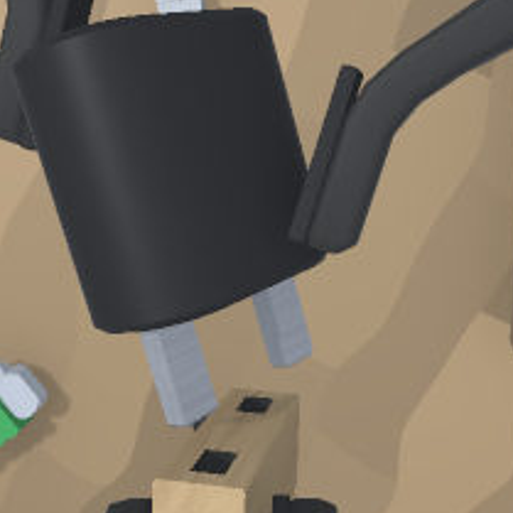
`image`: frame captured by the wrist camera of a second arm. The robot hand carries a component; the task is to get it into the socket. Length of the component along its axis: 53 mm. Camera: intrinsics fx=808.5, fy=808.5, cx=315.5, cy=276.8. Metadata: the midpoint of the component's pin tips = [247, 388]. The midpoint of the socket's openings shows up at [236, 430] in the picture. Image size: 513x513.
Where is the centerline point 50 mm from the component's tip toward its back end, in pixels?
[150, 58]

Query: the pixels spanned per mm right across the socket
6.9

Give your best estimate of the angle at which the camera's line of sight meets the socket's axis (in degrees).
67.6°

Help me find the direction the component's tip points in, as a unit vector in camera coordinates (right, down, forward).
[0.26, 0.95, 0.17]

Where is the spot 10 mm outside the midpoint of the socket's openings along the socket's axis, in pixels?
[238, 364]

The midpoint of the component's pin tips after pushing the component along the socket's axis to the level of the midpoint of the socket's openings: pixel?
[246, 415]

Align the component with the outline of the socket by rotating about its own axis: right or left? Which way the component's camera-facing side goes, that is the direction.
right

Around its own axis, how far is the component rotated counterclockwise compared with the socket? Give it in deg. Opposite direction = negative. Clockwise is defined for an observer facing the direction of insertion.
-29.7

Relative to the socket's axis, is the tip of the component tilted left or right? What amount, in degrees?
right, 17.1°

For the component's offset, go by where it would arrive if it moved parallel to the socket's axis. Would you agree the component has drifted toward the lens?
No

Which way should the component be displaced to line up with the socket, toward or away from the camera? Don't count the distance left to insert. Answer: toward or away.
toward

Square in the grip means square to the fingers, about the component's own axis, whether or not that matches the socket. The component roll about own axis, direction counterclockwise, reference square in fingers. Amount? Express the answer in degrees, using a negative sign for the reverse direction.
-28.8

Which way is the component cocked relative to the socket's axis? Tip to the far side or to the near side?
near side

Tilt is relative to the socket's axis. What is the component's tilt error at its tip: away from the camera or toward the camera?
The tip is off by 3.0° toward the camera.

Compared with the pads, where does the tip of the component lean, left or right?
right

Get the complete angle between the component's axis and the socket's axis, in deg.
17.4°

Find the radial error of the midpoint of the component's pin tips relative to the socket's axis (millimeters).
6.1 mm
